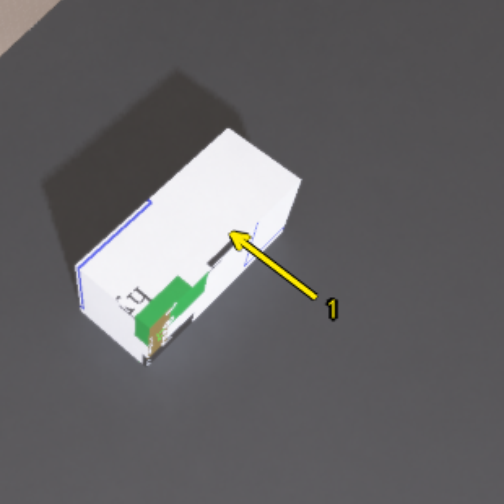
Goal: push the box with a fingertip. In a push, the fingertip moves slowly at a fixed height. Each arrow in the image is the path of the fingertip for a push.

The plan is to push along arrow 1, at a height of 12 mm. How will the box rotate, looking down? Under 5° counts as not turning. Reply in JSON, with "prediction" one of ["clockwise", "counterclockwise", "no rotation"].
{"prediction": "counterclockwise"}
